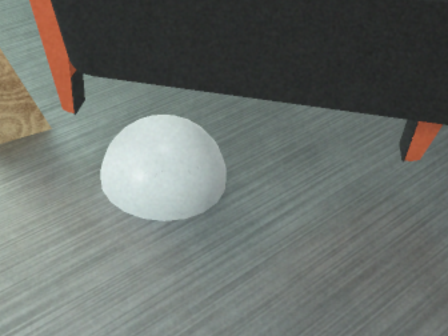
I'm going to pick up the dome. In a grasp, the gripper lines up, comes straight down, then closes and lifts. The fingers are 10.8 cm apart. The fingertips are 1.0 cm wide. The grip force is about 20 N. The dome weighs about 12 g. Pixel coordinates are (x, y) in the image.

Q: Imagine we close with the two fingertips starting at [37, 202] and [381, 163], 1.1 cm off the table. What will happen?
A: A finger catches its edge, and pushes it aside.
